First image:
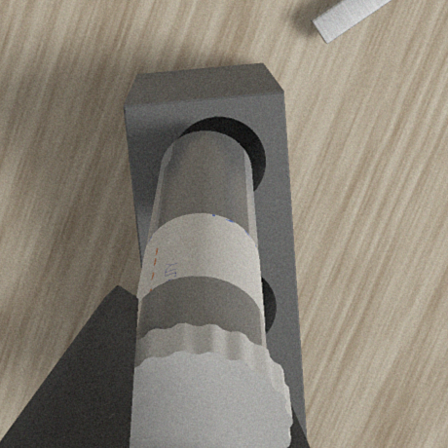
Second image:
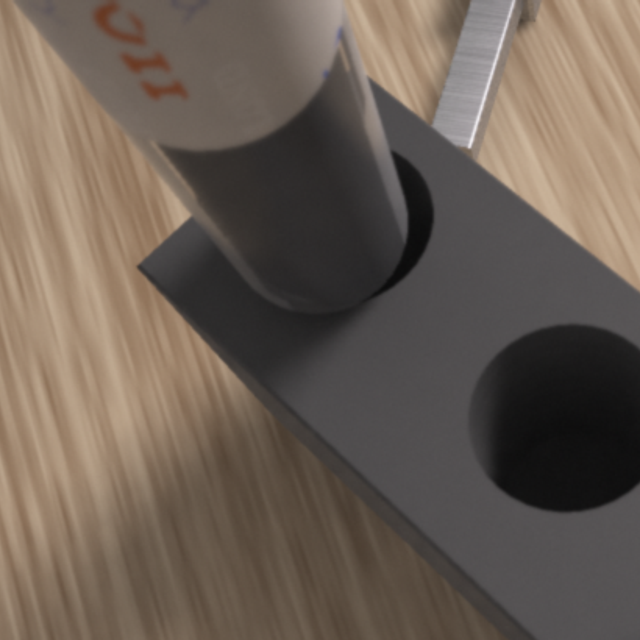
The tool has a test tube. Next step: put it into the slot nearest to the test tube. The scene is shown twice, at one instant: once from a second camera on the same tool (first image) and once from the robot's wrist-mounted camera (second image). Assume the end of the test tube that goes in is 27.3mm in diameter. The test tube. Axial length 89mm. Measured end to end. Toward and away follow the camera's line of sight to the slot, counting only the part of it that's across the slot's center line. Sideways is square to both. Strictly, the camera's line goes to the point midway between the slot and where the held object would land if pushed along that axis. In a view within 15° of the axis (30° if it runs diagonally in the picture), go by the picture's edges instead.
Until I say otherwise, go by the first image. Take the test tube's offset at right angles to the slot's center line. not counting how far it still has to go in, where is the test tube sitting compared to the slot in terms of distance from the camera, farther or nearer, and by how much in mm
farther, 0.6 mm
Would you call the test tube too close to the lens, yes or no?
No
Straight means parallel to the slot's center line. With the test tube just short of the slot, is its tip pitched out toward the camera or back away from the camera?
Out toward the camera
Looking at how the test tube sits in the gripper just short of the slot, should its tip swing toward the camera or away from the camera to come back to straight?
Its tip should swing 11° away from the camera.
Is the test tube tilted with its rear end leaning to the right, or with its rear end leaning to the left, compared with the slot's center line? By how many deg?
4° left
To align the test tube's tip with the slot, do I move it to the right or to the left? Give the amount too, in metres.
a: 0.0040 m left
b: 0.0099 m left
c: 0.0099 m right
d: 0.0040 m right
d
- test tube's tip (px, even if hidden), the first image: [206, 170]
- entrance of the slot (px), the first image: [218, 162]
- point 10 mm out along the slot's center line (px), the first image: [220, 173]
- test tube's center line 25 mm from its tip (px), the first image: [203, 217]
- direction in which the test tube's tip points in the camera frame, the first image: [0.01, -0.36, 0.93]
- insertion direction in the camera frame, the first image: [-0.04, -0.17, 0.98]
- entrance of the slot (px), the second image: [341, 222]
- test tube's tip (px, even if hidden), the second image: [318, 227]
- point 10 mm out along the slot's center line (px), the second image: [320, 177]
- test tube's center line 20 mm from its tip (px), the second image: [278, 152]
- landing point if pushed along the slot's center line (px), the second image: [326, 242]
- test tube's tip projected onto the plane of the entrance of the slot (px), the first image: [205, 166]
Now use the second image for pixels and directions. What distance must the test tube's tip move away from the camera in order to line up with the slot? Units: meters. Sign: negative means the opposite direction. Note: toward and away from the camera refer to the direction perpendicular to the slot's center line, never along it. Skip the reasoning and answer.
0.0021
